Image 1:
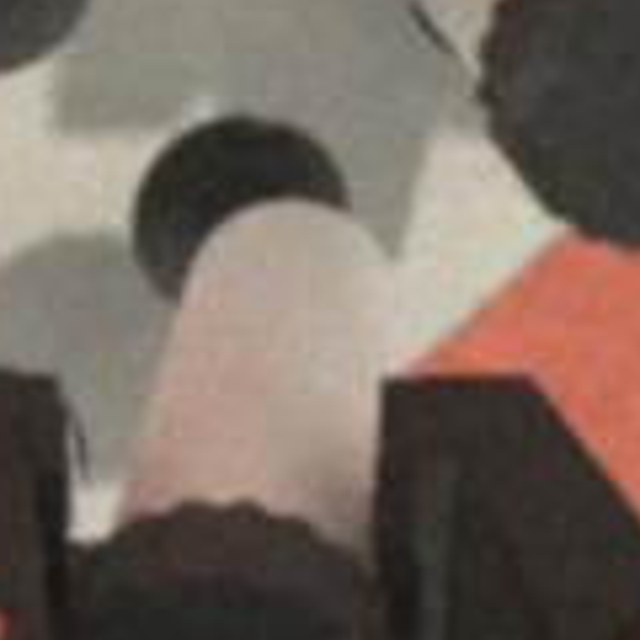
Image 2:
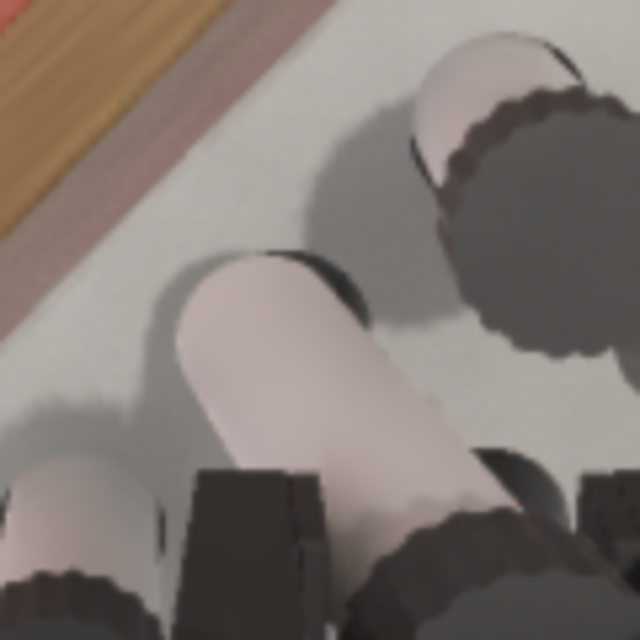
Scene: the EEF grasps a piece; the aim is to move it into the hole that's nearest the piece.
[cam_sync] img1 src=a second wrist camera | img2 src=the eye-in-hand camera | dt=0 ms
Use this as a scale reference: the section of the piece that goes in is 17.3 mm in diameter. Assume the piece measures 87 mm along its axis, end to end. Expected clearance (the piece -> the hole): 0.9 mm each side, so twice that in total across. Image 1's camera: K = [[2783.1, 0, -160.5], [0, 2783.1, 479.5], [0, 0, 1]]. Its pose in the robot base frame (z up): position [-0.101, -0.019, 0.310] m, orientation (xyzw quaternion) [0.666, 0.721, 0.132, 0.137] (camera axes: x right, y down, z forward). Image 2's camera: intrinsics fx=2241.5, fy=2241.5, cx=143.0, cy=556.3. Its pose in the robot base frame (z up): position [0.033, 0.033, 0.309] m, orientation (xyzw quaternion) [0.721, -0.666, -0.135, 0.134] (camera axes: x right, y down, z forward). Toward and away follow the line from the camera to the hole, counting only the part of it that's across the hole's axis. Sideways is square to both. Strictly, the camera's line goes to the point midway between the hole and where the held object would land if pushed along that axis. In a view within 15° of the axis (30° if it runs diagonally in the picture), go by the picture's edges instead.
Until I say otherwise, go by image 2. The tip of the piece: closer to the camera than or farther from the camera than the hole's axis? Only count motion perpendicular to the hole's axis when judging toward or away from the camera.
Closer
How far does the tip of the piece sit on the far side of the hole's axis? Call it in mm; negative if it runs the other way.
-3.8
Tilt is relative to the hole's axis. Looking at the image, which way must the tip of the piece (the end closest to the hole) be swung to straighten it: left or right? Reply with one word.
right
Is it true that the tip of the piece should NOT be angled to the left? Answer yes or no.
yes
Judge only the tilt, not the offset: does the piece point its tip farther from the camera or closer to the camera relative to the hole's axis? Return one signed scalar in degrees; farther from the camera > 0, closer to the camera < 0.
-3
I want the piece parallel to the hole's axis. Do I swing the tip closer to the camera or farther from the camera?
Farther
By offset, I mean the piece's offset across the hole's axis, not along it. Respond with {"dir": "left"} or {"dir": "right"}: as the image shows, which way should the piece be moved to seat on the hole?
{"dir": "right"}
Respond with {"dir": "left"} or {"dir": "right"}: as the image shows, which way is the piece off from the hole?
{"dir": "left"}
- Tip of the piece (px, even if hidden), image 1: (290, 297)
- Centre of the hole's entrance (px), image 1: (240, 220)
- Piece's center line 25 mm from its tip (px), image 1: (272, 392)
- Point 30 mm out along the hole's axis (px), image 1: (283, 332)
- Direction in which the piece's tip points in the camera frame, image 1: [0.20, -0.35, 0.92]
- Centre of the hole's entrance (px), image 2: (283, 336)
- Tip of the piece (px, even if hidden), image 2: (257, 334)
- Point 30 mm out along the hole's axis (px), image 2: (296, 424)
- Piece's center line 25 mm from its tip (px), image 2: (314, 413)
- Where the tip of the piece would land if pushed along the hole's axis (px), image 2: (254, 305)
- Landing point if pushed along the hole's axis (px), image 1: (274, 258)
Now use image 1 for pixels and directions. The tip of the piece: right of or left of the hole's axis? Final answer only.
Right
